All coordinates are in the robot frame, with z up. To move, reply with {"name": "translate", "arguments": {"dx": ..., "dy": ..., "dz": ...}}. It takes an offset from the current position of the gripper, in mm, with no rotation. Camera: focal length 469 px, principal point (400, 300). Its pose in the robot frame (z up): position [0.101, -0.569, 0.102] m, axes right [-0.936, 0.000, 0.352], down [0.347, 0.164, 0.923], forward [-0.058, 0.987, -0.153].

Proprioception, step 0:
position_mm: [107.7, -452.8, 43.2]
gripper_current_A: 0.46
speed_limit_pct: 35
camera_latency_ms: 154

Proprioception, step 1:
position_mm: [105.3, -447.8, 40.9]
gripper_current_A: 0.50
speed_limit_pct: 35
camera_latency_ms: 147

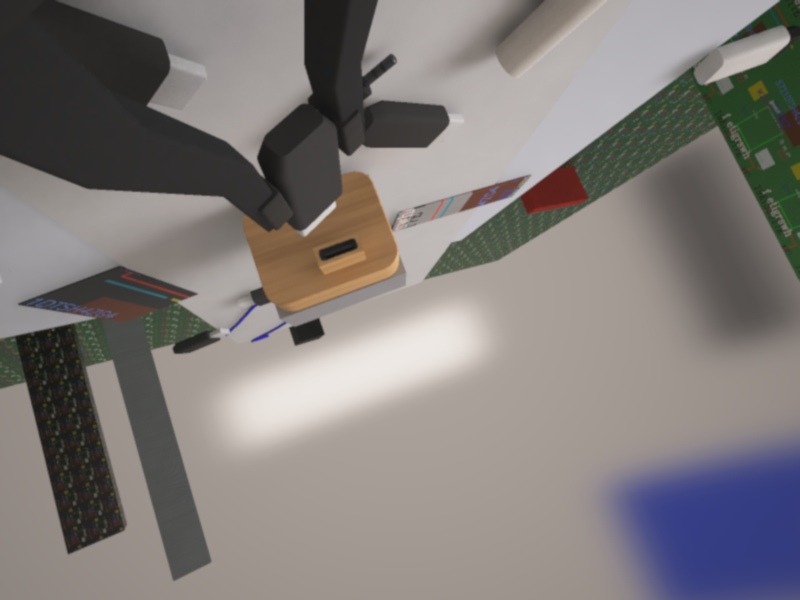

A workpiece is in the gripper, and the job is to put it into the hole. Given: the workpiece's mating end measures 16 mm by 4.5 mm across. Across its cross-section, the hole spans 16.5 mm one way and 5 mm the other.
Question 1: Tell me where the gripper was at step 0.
[107.7, -452.8, 43.2]
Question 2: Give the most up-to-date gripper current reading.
0.50 A
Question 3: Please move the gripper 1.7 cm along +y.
{"name": "translate", "arguments": {"dx": 0.0, "dy": 17.0, "dz": 0.0}}
